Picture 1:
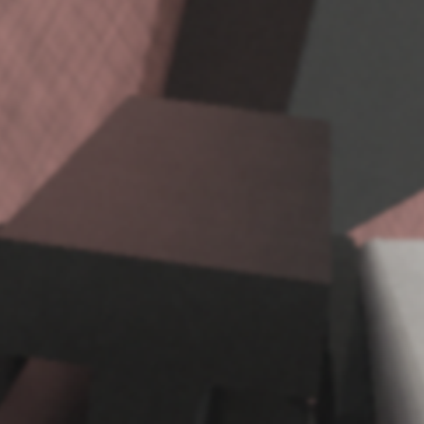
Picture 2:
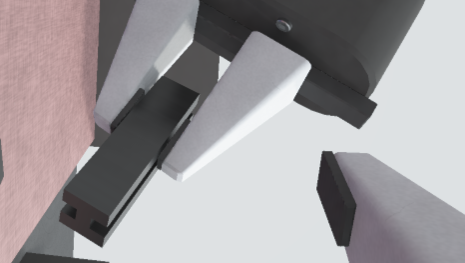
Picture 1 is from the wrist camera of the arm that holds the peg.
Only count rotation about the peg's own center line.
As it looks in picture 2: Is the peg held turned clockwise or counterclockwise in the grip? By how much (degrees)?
Counterclockwise, 5 deg
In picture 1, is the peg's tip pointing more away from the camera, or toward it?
Away
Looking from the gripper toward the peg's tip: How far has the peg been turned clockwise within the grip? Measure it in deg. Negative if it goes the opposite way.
5
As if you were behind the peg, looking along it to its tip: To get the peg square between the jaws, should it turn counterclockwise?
Yes
